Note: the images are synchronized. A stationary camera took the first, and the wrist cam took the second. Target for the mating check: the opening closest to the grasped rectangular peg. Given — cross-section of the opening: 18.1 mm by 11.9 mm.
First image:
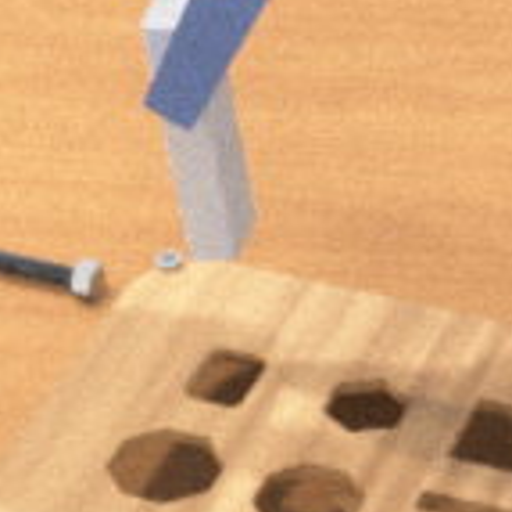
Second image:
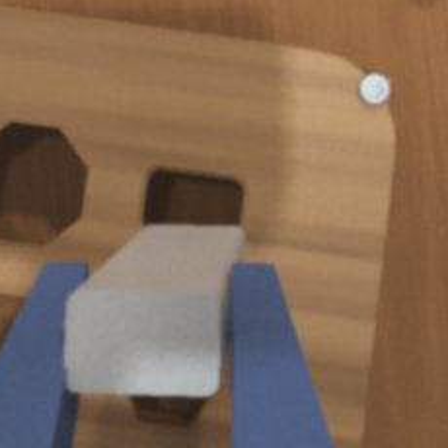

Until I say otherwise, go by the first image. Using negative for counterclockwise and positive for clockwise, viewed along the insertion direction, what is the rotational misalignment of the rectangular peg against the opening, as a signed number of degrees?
-7°
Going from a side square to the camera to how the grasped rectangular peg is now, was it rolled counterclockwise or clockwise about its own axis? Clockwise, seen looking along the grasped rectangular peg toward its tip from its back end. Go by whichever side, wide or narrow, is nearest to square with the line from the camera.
clockwise
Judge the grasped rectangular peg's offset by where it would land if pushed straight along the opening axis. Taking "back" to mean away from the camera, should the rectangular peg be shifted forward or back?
forward
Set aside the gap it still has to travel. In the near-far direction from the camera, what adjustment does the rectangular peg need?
Move it nearer the camera.
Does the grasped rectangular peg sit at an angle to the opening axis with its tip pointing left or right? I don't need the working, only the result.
right
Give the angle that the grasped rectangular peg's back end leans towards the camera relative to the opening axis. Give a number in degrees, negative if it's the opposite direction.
1
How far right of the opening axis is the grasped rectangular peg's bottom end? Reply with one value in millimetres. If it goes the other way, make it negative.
0.7
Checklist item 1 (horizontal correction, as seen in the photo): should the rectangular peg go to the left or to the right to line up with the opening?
Left
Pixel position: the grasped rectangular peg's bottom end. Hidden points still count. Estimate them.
[223, 236]
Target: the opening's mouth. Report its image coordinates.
[228, 374]
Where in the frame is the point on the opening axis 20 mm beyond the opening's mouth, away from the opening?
[223, 292]
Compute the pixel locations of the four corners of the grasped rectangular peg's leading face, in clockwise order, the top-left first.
[210, 210], [258, 212], [237, 262], [189, 260]
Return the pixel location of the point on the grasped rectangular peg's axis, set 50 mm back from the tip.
[178, 15]
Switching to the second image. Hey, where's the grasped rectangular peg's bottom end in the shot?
[192, 259]
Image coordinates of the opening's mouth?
[192, 208]
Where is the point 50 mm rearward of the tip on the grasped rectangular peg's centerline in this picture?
[145, 336]
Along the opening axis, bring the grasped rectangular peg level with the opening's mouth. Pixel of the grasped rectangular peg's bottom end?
[201, 210]
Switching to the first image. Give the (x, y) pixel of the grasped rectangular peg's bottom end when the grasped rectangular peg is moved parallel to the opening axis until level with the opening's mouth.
[231, 369]
